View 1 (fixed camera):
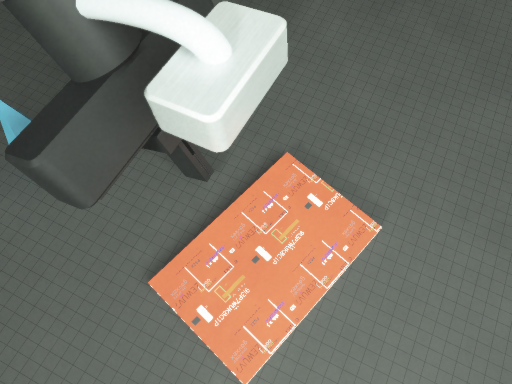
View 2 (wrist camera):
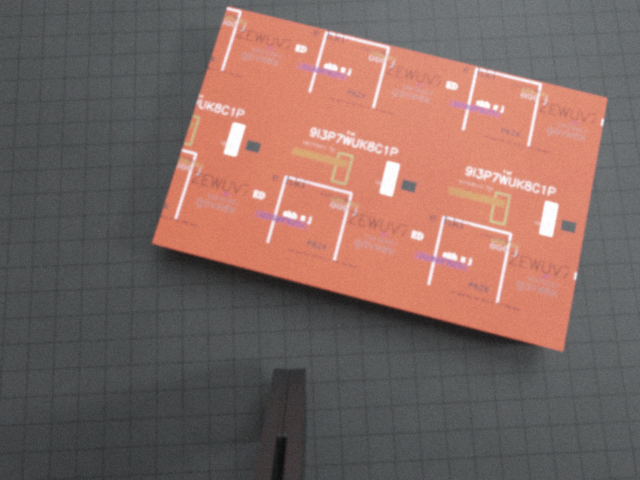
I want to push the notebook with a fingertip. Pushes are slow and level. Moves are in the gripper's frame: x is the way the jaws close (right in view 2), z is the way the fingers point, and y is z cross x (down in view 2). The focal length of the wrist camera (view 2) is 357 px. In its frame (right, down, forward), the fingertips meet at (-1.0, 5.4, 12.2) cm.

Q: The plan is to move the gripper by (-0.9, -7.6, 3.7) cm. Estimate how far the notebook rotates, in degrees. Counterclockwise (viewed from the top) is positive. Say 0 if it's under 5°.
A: -31
